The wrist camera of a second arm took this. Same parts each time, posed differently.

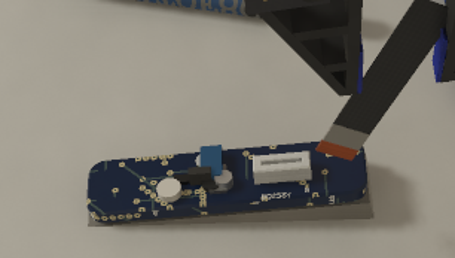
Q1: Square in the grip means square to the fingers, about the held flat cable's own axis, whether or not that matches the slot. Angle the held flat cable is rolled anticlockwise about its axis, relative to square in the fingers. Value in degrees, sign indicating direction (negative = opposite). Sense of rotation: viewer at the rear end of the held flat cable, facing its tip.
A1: -2
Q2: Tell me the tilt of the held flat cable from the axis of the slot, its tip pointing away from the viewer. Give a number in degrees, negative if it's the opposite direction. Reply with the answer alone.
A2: 0
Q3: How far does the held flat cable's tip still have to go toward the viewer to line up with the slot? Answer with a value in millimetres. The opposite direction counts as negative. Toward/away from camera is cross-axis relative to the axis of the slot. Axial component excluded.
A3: -8
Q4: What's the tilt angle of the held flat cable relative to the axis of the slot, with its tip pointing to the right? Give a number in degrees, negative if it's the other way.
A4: -28
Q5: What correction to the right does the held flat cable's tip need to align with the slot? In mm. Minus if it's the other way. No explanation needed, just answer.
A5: -14
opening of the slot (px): (281, 160)
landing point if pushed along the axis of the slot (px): (334, 179)

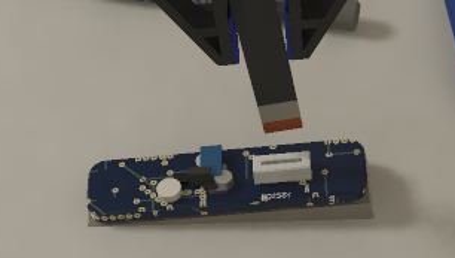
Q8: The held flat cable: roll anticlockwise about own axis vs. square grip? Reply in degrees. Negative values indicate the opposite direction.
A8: 0
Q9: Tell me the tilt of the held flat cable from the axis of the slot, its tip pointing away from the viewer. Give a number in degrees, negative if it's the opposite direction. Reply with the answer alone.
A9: 0
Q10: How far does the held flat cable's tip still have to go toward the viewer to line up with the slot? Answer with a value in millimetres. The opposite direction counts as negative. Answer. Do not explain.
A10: 4
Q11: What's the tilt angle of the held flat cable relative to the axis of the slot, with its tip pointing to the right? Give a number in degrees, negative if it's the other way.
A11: 7
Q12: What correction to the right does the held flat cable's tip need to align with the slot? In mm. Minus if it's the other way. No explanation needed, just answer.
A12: -1
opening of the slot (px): (281, 160)
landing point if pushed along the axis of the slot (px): (285, 148)

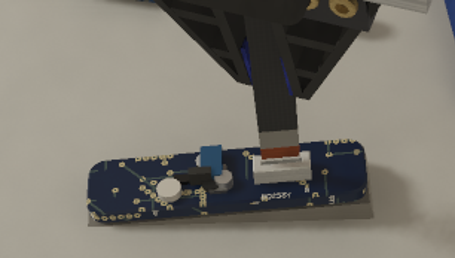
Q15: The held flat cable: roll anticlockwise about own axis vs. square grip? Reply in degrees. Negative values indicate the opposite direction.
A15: 26
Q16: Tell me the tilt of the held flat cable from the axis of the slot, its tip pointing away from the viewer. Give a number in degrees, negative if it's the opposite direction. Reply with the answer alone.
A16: 0
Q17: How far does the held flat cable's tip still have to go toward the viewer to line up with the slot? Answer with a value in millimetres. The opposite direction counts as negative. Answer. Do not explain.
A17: 0
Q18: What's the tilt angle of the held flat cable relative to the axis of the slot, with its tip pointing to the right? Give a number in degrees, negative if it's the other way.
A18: 0
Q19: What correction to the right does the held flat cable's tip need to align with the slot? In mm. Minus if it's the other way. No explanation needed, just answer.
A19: 0
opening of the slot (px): (281, 160)
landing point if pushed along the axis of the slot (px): (281, 160)

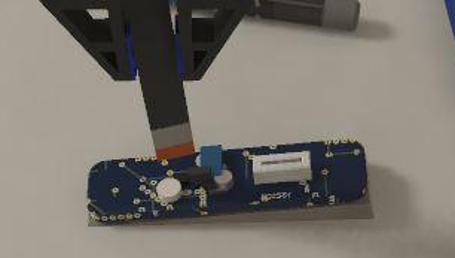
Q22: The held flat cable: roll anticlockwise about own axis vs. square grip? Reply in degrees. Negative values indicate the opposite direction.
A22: 12
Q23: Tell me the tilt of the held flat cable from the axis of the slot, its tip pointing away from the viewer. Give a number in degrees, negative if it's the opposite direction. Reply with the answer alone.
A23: -8
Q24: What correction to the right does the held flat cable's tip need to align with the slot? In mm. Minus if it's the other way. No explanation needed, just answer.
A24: 28
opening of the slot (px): (281, 160)
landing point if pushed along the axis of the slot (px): (180, 174)

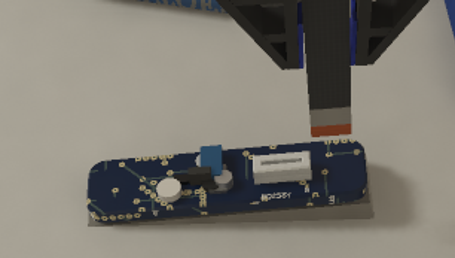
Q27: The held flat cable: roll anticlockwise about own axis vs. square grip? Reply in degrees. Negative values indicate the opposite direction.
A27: 0
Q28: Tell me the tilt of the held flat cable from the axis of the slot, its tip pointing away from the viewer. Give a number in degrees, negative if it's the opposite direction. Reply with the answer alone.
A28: 3
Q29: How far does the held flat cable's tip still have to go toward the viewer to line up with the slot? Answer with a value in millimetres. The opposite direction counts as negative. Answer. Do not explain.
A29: -3
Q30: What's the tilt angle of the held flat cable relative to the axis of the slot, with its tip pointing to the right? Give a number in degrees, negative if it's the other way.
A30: 1
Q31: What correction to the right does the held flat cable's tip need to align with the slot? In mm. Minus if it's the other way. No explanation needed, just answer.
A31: -14
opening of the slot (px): (281, 160)
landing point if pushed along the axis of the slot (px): (331, 164)

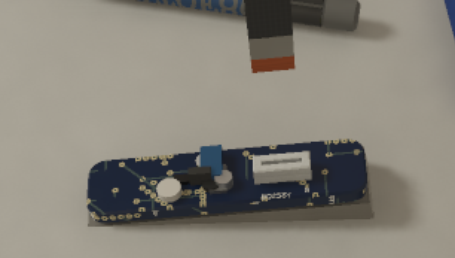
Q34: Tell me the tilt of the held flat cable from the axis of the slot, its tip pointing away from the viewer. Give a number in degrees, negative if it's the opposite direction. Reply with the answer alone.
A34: 0
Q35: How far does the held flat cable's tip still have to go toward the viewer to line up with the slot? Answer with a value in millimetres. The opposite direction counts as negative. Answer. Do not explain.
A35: 0
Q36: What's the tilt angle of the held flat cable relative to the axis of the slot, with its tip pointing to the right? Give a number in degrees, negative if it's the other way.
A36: 0
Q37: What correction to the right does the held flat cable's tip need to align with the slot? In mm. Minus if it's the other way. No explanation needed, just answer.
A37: 0
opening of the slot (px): (281, 160)
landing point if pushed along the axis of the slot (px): (281, 160)

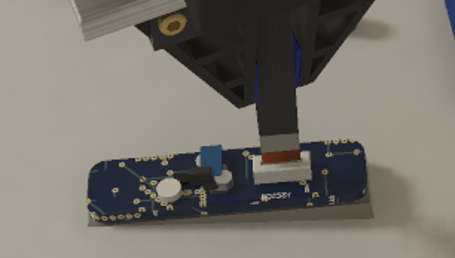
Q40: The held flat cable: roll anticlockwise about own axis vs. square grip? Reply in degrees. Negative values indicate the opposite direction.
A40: -19
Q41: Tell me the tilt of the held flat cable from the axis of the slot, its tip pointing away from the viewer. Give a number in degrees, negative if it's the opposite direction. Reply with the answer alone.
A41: 0
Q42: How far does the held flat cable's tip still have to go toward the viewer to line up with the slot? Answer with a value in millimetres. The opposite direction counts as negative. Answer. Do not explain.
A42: 0
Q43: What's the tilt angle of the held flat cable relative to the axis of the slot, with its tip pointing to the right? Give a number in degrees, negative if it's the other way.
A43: 0
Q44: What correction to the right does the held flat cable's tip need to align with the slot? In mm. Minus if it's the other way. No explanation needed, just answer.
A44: 0
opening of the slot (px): (281, 160)
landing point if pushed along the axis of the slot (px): (281, 160)
